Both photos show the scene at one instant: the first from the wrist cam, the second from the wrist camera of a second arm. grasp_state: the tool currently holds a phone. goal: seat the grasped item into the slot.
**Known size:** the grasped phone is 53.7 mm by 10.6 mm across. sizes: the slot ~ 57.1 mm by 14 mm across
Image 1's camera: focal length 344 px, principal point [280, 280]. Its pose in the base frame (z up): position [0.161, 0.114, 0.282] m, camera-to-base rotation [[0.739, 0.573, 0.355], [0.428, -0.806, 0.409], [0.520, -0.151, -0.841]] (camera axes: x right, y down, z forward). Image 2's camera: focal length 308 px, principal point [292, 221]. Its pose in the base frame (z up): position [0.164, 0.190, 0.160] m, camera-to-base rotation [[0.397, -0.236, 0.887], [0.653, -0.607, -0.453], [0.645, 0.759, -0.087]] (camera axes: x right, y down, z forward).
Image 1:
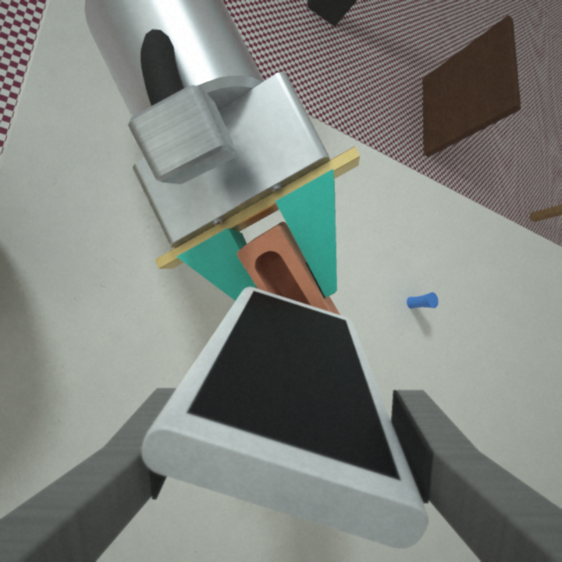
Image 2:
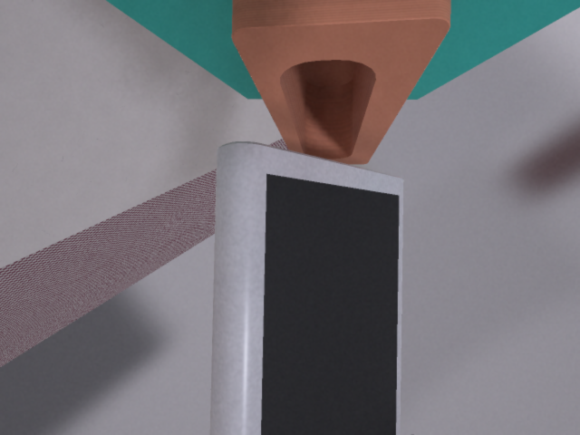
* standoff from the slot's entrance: 7.6 mm
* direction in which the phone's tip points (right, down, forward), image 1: [0.07, -0.23, 0.97]
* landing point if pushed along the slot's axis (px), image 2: [329, 133]
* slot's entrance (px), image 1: [293, 304]
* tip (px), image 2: [329, 166]
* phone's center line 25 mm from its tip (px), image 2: [327, 277]
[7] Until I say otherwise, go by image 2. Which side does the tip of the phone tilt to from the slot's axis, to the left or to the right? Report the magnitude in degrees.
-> 0.0°
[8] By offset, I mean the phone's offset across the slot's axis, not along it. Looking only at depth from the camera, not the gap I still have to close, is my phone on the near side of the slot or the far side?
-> It's on the far side.
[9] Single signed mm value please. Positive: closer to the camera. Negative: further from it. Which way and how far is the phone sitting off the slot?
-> -2.2
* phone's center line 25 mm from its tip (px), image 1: [294, 332]
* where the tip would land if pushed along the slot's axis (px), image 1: [296, 307]
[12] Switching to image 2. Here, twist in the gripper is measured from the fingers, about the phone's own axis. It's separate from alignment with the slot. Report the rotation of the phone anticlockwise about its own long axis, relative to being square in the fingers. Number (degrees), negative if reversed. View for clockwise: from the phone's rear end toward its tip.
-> -17.7
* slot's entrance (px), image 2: [327, 130]
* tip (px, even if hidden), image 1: [296, 312]
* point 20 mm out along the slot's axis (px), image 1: [292, 318]
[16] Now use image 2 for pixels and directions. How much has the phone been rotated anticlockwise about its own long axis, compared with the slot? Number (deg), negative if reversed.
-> +41.4
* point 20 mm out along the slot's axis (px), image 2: [325, 221]
